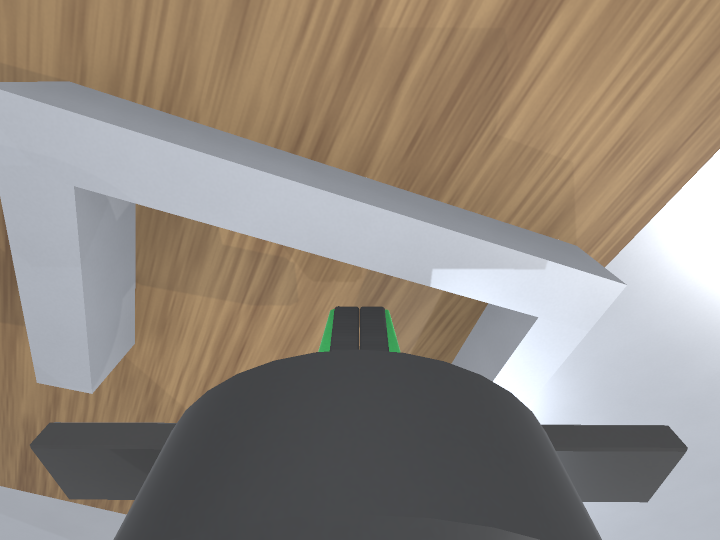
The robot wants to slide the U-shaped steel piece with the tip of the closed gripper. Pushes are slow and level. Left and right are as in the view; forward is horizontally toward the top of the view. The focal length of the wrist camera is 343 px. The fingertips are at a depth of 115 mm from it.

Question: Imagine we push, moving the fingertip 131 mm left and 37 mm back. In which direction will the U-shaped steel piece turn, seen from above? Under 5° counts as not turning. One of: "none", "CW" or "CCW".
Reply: none

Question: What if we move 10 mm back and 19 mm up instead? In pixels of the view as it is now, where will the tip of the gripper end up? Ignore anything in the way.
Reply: (359, 395)

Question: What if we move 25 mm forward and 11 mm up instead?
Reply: (359, 285)
